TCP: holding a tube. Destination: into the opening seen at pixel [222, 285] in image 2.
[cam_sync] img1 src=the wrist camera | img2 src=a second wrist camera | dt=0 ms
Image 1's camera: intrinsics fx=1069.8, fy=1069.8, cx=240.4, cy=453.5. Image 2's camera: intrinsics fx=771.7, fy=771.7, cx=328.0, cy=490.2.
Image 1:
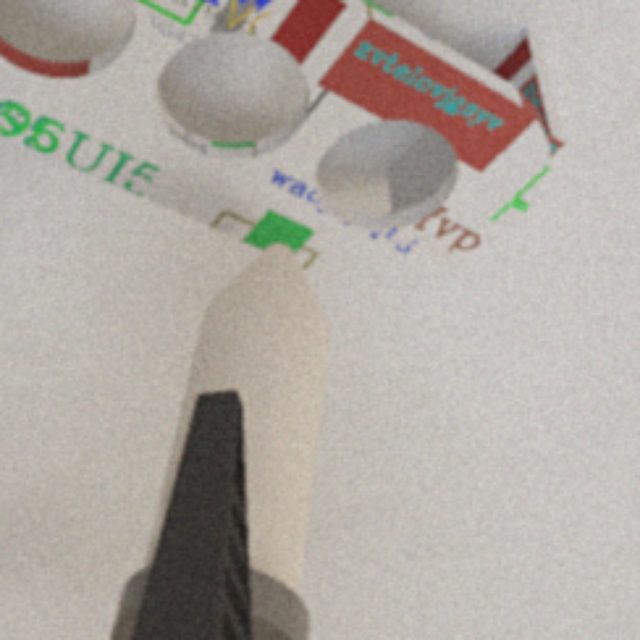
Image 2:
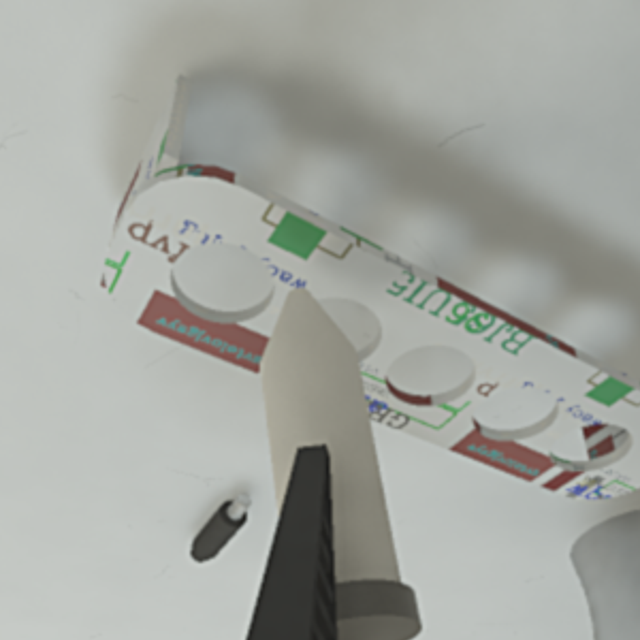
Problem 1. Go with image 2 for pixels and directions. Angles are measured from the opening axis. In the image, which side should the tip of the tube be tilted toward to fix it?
Right
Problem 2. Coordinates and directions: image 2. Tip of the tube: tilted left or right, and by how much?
Left by 8.6°
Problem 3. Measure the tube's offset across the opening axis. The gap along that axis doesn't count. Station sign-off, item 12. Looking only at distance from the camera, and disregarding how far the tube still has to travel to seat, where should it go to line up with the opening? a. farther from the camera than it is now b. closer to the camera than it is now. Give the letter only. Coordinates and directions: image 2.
a
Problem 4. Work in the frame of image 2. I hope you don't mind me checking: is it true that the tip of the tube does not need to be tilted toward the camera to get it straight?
Yes
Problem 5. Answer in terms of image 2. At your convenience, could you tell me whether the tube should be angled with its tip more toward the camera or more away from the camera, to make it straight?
Away
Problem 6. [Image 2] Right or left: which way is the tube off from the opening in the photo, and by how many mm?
Right, 15 mm
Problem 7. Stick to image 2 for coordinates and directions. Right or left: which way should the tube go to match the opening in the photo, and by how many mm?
Left, 15 mm
